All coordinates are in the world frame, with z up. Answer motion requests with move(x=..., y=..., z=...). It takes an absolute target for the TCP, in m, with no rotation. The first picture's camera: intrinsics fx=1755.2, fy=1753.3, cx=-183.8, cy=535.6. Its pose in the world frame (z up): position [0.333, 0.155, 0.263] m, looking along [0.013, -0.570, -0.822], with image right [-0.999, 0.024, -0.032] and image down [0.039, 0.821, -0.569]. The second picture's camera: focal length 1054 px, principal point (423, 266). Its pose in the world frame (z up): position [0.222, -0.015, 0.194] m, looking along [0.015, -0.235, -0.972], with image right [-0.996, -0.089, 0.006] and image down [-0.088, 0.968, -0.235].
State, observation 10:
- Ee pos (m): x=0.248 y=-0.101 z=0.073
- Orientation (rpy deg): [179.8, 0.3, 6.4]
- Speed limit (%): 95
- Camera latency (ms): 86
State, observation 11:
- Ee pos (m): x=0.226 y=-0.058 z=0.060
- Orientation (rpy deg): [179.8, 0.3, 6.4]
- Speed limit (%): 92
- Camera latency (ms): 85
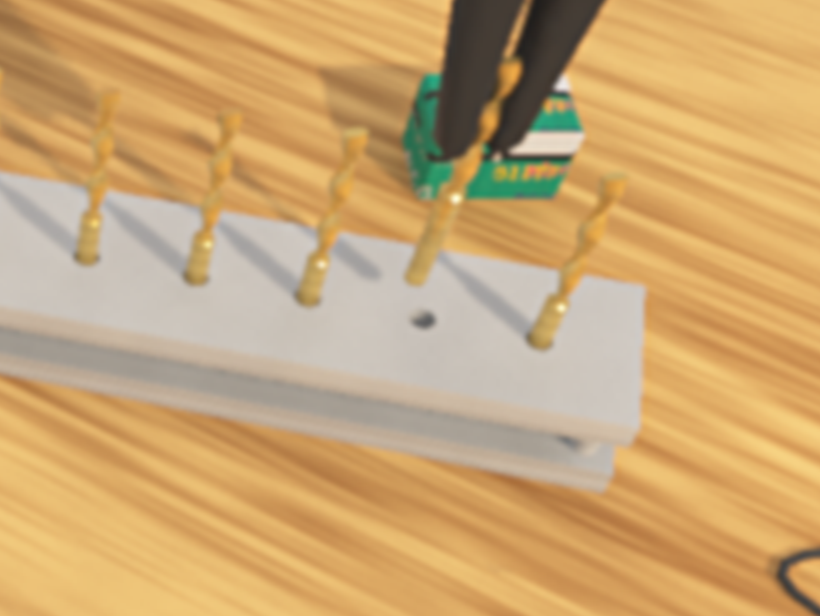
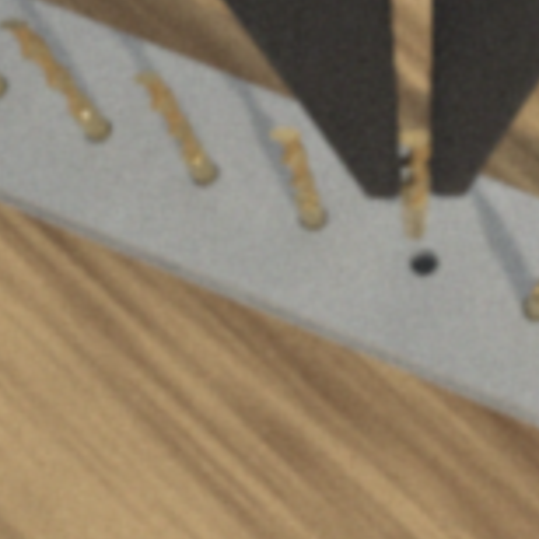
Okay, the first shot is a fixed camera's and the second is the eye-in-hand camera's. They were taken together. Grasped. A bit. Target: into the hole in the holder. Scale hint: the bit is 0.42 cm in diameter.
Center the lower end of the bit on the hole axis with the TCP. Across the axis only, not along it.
move(x=0.224, y=-0.054, z=0.060)
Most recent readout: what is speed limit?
92%
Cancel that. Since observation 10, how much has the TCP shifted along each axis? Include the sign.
x=-0.022 y=0.043 z=-0.013
